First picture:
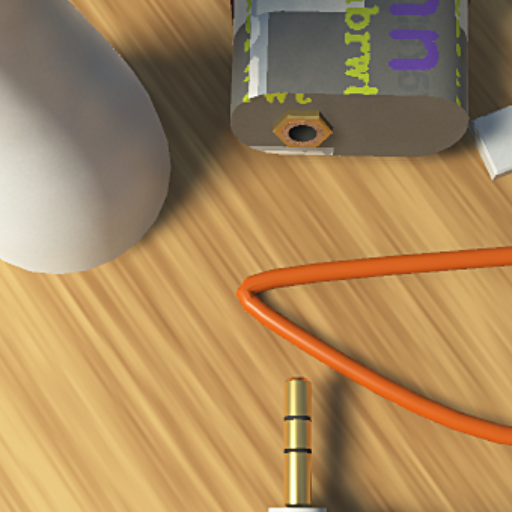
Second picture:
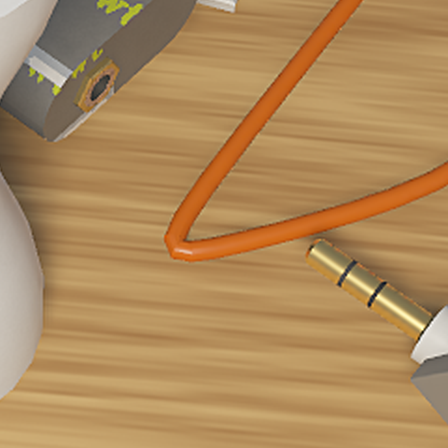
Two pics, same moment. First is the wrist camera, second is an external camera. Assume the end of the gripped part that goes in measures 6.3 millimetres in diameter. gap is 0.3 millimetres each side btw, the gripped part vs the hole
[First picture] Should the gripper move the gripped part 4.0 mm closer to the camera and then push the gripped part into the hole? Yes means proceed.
Yes. It's already straight, so go ahead.
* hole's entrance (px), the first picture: [302, 133]
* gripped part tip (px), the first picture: [297, 379]
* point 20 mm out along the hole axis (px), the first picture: [300, 213]
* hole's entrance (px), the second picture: [100, 87]
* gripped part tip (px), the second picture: [310, 248]
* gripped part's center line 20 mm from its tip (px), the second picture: [389, 303]
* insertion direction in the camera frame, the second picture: [-0.76, -0.53, 0.37]
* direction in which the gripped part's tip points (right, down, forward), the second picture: [-0.78, -0.53, 0.33]
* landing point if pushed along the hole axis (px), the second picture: [99, 98]
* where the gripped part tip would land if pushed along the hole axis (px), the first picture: [302, 143]
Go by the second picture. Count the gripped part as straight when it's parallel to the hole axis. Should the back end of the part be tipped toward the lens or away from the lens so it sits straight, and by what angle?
Toward the lens, 2.1°
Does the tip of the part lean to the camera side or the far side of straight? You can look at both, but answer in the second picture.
It leans to the camera side, by 2.1°.
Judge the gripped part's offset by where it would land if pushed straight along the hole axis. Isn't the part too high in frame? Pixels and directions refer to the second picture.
No
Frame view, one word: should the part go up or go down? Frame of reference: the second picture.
up
